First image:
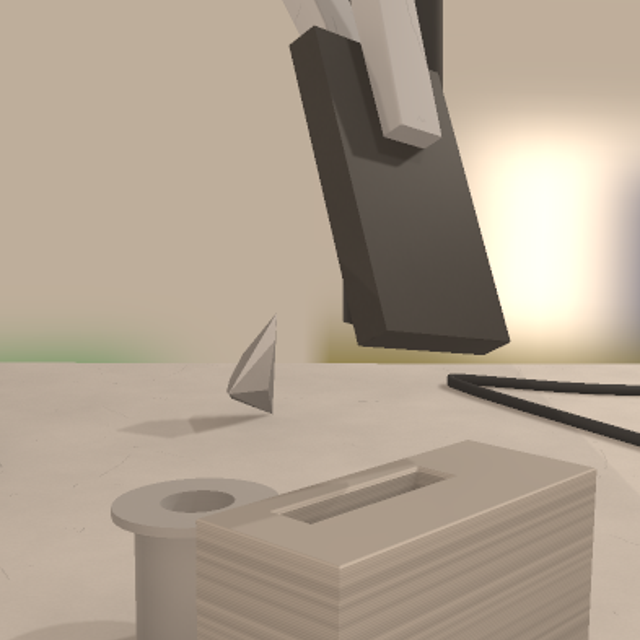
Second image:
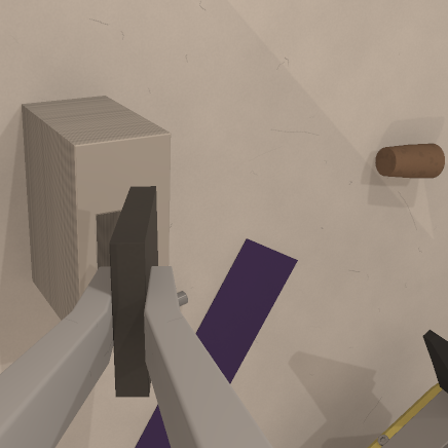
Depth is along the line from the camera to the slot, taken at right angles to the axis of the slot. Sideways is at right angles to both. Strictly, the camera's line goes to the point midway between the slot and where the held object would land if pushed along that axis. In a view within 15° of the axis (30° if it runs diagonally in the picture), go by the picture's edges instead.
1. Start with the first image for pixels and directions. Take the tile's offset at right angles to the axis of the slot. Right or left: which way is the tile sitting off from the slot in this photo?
right
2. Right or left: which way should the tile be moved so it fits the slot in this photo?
left
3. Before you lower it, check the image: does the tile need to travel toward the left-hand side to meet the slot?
Yes
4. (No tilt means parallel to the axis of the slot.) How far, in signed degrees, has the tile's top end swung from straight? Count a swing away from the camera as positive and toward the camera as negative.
+26°
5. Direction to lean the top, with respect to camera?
Toward the camera.
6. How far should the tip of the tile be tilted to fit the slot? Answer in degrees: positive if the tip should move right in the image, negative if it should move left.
-14°
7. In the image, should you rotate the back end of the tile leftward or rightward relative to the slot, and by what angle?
Rightward, 14°
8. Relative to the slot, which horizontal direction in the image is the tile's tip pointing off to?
Right
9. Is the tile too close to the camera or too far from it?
Too far
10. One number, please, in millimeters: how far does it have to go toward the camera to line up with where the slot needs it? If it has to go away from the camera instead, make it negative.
+11 mm
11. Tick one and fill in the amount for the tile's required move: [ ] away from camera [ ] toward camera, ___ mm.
Toward camera, 11 mm
